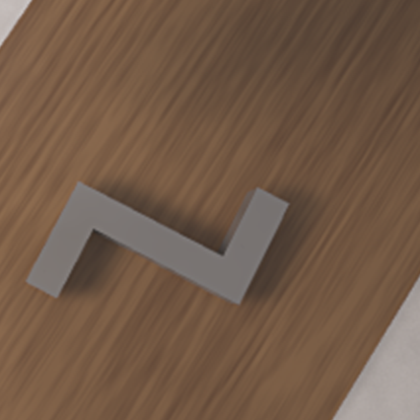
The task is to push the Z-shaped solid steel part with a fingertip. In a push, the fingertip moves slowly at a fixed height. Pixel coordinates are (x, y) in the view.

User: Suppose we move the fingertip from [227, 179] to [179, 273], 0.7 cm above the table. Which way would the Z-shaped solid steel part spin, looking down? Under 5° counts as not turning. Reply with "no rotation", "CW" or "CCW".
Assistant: CW
